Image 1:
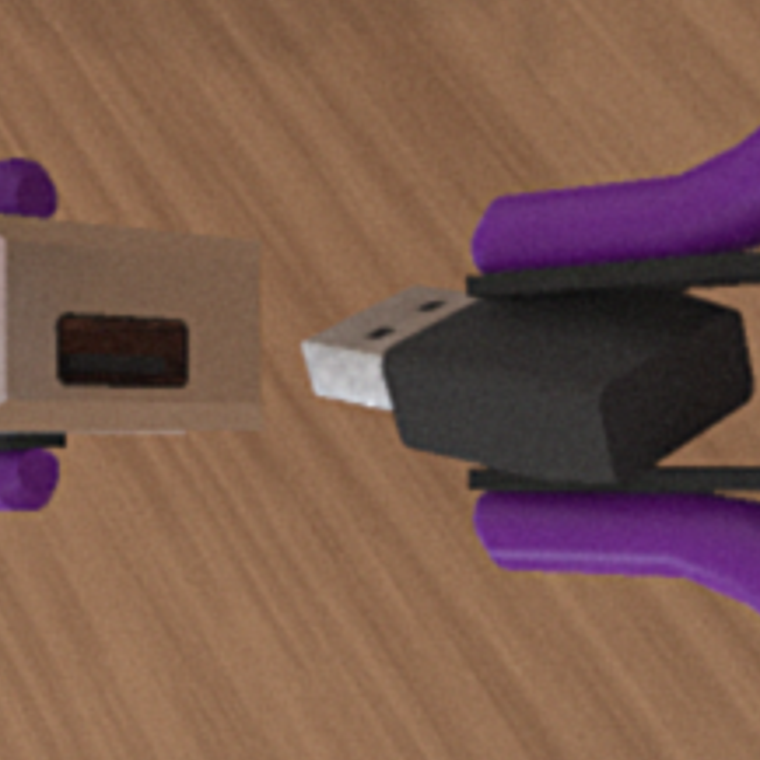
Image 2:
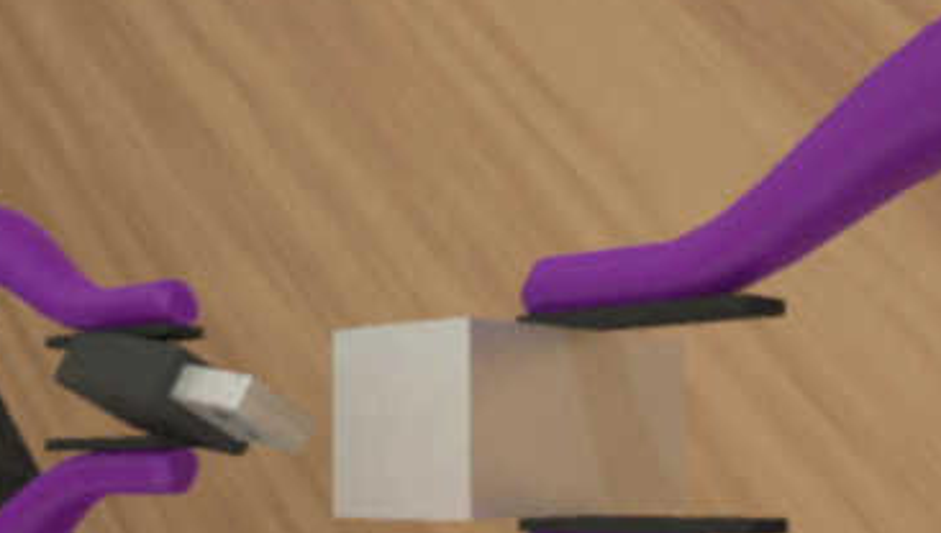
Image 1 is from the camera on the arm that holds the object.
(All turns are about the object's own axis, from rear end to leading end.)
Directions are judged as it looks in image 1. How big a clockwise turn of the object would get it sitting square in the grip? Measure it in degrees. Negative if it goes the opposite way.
25

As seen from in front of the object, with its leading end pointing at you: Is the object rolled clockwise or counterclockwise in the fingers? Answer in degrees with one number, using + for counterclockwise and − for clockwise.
-25

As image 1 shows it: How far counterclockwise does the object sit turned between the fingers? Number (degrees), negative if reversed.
25
